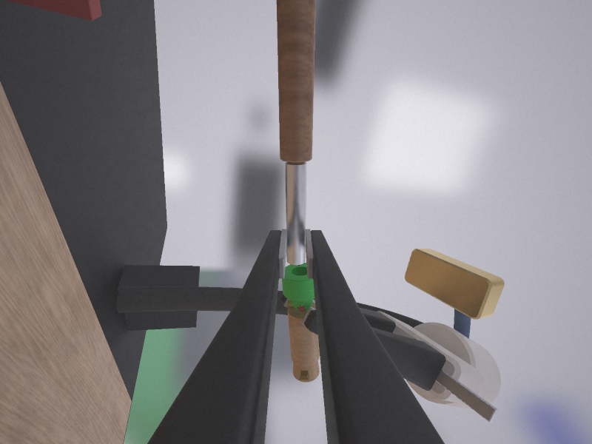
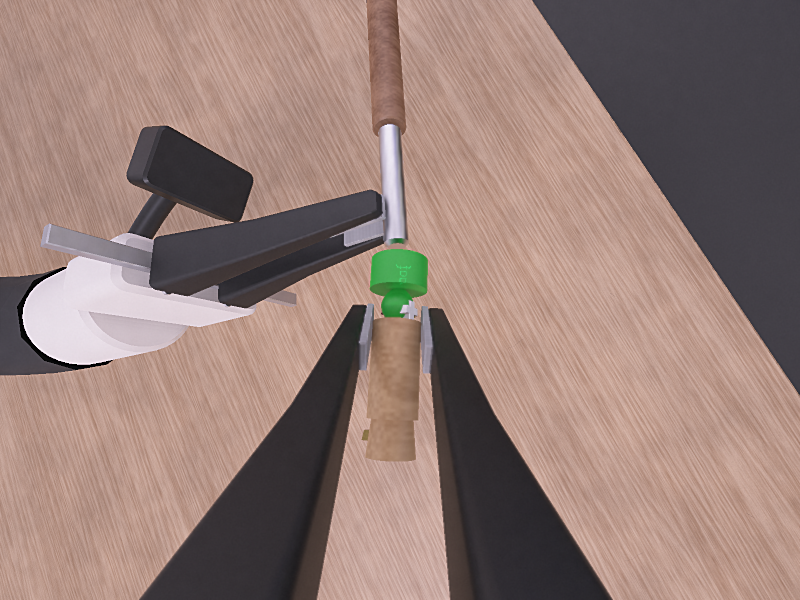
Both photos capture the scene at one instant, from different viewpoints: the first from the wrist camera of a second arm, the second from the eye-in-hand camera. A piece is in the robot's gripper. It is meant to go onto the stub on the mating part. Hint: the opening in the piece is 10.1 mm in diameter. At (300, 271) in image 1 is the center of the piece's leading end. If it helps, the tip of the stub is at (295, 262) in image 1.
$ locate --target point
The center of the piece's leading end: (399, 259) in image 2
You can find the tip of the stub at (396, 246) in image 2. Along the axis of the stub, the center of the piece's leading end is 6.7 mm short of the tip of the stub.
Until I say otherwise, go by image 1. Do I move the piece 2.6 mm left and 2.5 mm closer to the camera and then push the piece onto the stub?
Not yet. Tilt the piece's rear end 3° left and 5° farther from the camera, pivoting on its leading end. Then make that move, and slide it straight on.
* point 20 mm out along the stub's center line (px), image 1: (295, 294)
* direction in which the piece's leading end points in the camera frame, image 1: [-0.05, -0.95, -0.31]
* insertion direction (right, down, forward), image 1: [0.00, -0.92, -0.39]
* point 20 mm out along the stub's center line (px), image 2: (399, 296)
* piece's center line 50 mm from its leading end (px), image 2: (393, 399)
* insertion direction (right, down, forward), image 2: [-0.06, -0.96, 0.26]
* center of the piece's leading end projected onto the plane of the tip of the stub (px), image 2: (398, 242)
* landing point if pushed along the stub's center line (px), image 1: (300, 260)
